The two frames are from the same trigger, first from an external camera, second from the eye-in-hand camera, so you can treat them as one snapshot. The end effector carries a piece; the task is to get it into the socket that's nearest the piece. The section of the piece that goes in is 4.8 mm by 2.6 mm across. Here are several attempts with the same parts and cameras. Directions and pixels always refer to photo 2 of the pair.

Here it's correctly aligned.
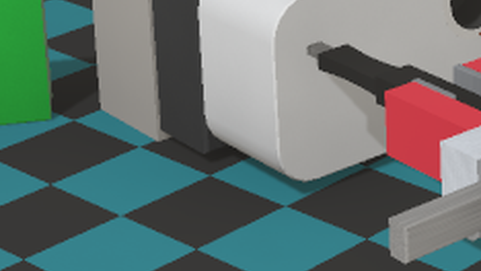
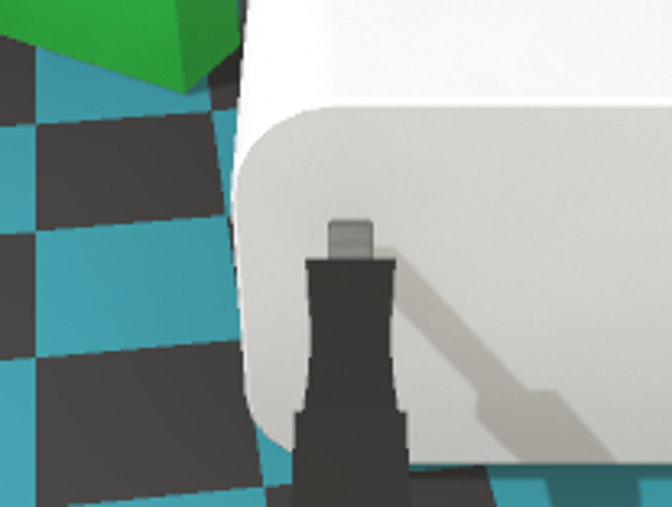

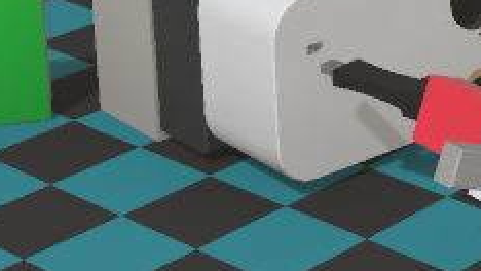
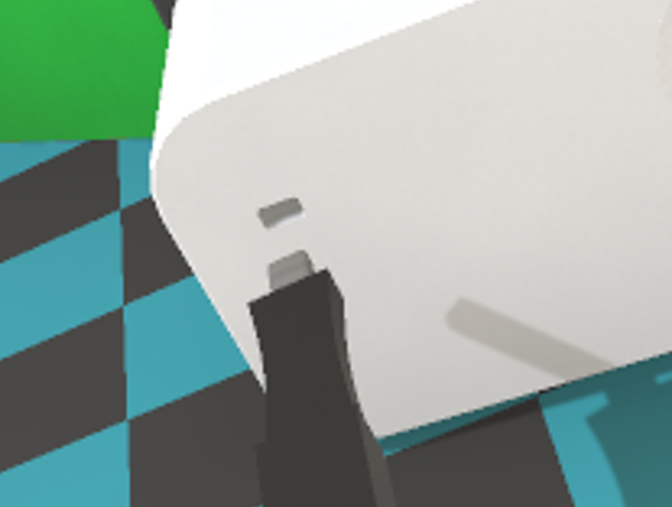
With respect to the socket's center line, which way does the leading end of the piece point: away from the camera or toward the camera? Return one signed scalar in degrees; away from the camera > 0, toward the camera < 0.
4
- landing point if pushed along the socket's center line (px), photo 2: [291, 236]
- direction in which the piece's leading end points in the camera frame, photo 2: [-0.12, -0.72, 0.68]

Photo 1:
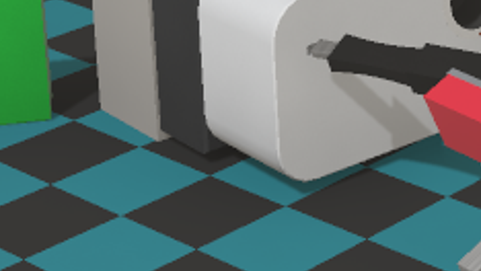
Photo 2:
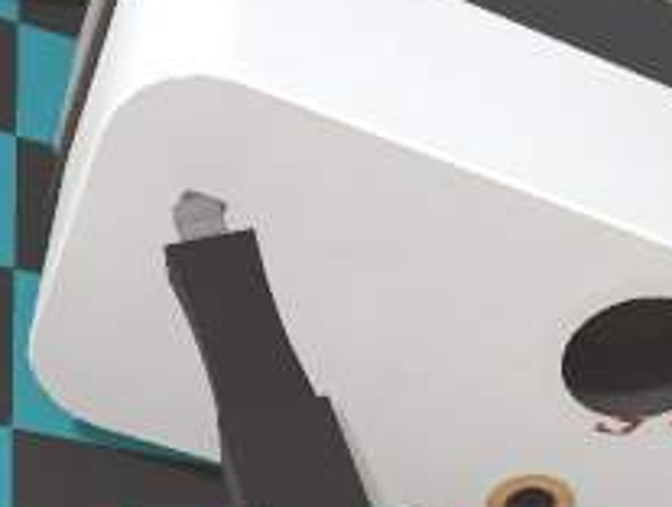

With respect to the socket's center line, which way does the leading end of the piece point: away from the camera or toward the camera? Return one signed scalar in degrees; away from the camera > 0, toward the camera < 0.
-3
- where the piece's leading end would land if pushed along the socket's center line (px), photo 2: [196, 194]
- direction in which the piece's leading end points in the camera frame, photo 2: [-0.29, -0.81, 0.51]

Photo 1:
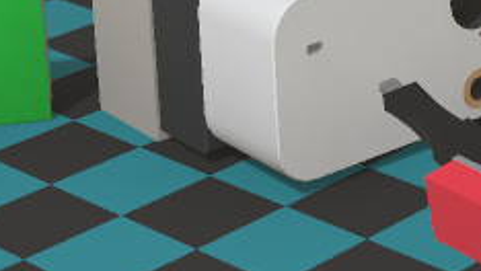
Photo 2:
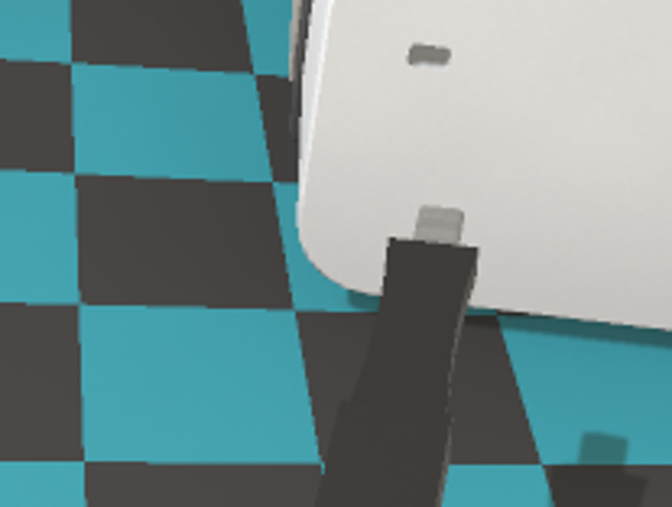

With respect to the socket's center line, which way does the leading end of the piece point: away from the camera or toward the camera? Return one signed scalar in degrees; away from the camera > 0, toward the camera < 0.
-3
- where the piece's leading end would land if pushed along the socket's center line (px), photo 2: [431, 66]
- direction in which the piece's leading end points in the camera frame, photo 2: [0.17, -0.80, 0.57]
